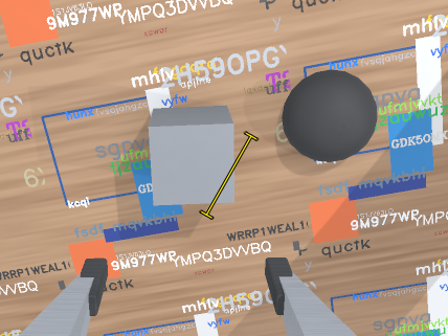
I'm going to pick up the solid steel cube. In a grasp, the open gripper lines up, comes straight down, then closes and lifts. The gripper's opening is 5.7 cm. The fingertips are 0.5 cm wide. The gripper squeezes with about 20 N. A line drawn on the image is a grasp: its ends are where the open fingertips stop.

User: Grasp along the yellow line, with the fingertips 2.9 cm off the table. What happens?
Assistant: It slips out as the fingers close.
